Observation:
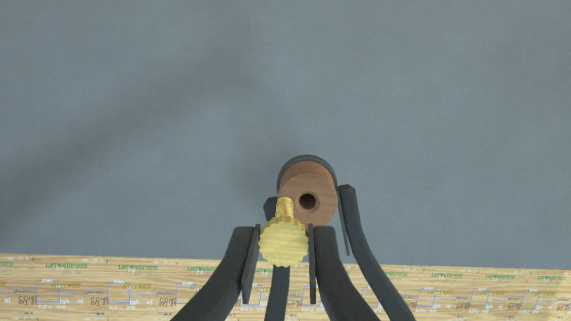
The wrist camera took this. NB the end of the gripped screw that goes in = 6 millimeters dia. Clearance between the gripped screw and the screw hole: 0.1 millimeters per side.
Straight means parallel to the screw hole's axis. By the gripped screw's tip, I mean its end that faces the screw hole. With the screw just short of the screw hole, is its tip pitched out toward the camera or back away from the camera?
Out toward the camera
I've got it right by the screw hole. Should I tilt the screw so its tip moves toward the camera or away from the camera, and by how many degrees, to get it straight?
Tip away from the camera, 2.5°
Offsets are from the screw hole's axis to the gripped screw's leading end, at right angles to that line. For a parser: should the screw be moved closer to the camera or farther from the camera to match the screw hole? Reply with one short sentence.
It should be moved closer to the camera.
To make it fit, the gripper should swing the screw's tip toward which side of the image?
Right
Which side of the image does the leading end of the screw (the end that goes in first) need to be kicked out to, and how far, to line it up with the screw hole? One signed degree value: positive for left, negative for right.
-2.0°
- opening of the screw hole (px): (307, 202)
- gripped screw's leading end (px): (284, 204)
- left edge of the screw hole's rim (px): (298, 202)
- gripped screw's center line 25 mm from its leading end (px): (283, 238)
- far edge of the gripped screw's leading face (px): (284, 212)
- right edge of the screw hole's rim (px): (316, 203)
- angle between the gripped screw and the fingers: 1.9 deg
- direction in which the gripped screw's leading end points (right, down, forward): [0.01, -0.30, 0.95]
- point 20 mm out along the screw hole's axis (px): (308, 225)
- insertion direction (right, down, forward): [0.04, -0.25, 0.97]
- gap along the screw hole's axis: 1.2 mm
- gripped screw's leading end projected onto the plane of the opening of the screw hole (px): (285, 203)
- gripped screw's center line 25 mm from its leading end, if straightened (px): (281, 234)
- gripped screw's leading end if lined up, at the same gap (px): (307, 204)
